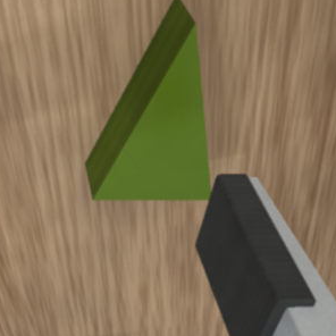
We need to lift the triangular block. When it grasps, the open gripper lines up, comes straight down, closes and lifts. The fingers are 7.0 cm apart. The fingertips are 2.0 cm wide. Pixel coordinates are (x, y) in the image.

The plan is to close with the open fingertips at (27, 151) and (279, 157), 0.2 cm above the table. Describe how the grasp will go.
It's held firmly, and lifts cleanly.
